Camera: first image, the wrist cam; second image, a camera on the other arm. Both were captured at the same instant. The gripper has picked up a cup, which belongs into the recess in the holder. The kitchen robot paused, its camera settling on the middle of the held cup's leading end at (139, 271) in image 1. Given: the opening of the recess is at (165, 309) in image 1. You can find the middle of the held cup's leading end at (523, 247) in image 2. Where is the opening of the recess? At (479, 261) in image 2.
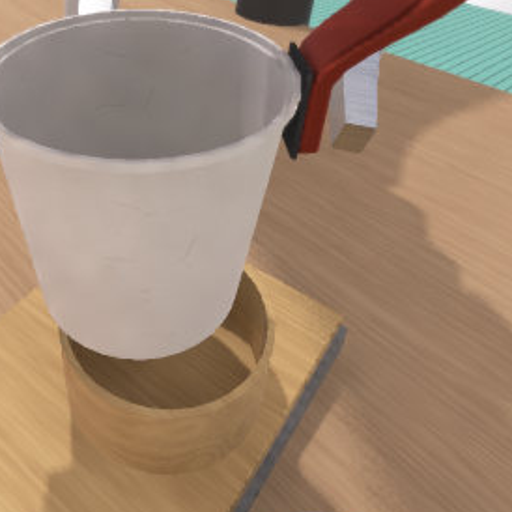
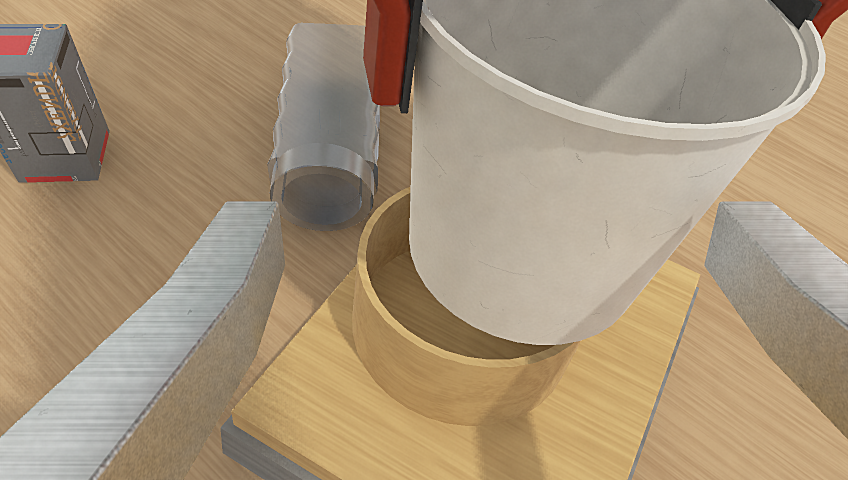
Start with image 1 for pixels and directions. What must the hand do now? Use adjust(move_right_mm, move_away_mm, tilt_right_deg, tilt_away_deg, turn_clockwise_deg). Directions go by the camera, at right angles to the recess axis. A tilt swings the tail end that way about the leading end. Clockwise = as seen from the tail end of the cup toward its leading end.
adjust(7.5, -4.6, 0, 0, 0)
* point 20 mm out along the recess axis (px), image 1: (167, 259)
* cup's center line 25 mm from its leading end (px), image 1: (138, 202)
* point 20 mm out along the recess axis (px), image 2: (496, 203)
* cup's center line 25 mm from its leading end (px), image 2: (552, 167)
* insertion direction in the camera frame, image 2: [-0.12, 0.66, 0.74]
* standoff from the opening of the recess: 0.0101 m
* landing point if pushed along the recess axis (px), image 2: (513, 274)
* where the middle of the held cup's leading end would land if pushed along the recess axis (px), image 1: (139, 295)
